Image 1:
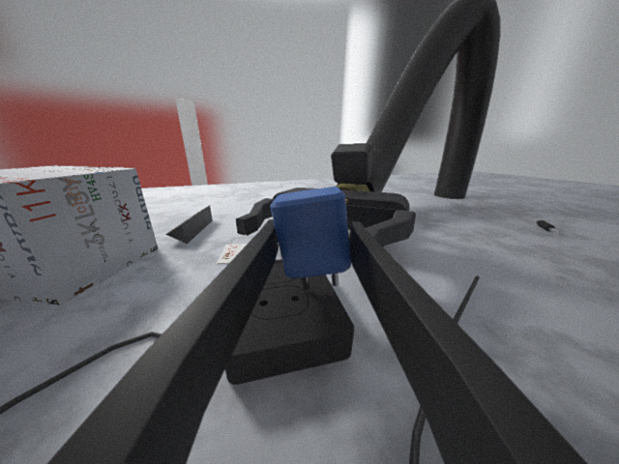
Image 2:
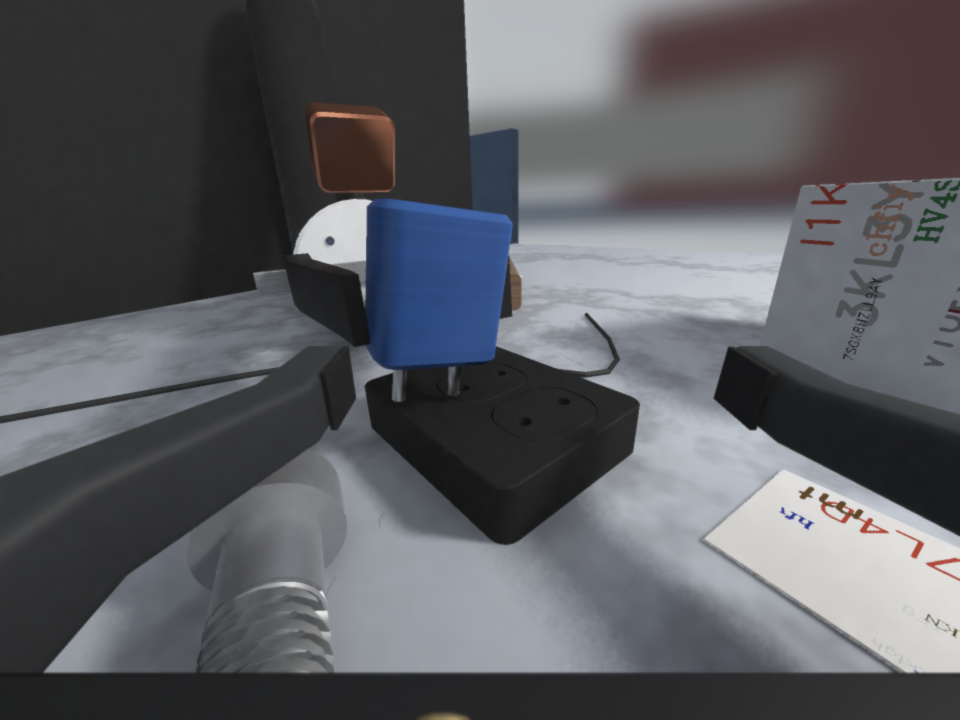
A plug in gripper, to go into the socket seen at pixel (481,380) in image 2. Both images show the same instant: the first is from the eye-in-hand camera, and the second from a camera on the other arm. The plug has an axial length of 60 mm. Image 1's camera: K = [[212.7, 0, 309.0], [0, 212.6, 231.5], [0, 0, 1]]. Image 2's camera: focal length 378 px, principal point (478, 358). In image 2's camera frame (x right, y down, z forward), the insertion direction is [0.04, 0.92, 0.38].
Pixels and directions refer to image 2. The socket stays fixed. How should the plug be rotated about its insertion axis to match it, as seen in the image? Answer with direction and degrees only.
counterclockwise 14 degrees
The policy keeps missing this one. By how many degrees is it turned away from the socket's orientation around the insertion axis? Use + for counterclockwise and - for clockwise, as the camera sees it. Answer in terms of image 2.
-14°
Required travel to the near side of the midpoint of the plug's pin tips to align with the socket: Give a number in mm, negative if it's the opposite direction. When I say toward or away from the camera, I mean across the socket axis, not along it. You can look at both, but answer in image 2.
-18
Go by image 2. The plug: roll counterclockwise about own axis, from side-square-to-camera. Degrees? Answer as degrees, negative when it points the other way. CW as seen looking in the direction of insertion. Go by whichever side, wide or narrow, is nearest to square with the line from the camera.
20
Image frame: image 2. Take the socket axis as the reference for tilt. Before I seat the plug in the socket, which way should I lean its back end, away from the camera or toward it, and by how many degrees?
Toward the camera, by 2 degrees.
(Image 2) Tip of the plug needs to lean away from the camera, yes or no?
Yes
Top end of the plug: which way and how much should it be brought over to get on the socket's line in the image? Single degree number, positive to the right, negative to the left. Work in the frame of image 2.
-9°
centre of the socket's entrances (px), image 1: (279, 300)
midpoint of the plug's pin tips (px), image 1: (321, 286)
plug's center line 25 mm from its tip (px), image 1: (315, 252)
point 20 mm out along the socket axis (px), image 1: (278, 272)
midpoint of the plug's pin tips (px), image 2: (426, 397)
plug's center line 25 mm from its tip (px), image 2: (431, 326)
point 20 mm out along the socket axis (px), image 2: (480, 331)
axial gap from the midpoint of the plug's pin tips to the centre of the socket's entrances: 4 mm
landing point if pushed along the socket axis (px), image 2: (427, 407)
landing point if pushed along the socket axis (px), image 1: (320, 291)
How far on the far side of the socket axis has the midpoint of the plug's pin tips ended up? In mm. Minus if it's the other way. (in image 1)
8
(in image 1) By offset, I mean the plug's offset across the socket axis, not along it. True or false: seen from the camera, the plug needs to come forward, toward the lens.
True
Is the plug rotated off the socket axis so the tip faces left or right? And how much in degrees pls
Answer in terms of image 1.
9° right
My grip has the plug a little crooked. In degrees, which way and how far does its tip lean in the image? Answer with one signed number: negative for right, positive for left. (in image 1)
-9°
